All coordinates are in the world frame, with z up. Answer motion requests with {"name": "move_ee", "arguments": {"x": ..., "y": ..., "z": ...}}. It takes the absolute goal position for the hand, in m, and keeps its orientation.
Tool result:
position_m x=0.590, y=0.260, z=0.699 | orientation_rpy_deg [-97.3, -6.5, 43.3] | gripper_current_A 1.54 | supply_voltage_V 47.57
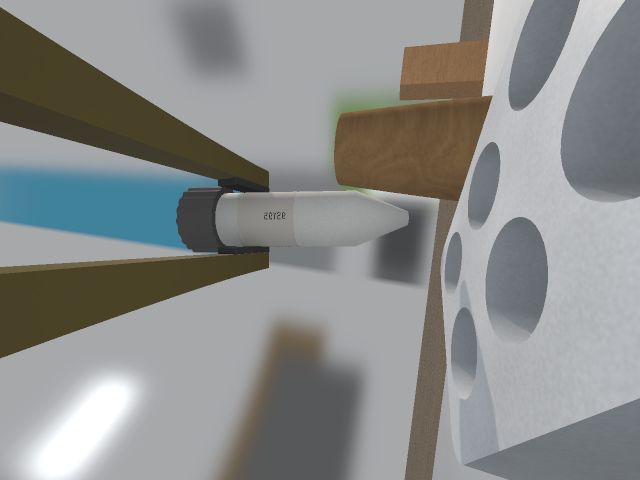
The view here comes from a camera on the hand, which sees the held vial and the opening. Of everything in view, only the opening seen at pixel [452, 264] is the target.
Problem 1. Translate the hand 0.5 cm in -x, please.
{"name": "move_ee", "arguments": {"x": 0.585, "y": 0.260, "z": 0.699}}
